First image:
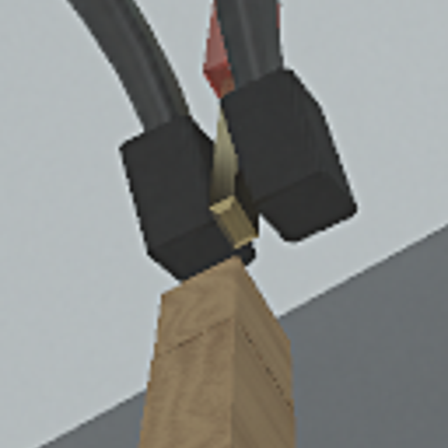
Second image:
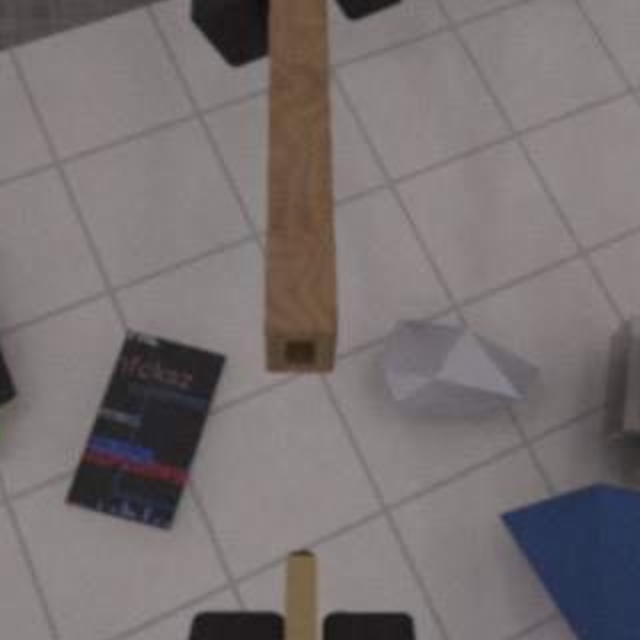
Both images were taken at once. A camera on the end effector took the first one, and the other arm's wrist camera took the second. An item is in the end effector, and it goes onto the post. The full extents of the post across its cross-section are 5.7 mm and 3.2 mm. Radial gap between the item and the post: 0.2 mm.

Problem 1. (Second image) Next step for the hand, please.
It's lined up and straight, so push it straight on.
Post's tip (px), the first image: (233, 225)
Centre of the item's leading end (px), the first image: (226, 319)
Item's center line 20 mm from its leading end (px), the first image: (221, 419)
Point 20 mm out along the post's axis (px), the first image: (228, 300)
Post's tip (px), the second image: (300, 556)
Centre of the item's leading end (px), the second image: (300, 353)
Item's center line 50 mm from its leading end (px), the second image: (298, 57)
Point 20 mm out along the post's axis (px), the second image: (300, 389)
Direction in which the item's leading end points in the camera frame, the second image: [0.06, 0.86, -0.51]
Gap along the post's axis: 25 mm
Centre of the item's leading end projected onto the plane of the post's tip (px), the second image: (300, 555)
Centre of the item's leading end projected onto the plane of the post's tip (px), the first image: (232, 224)
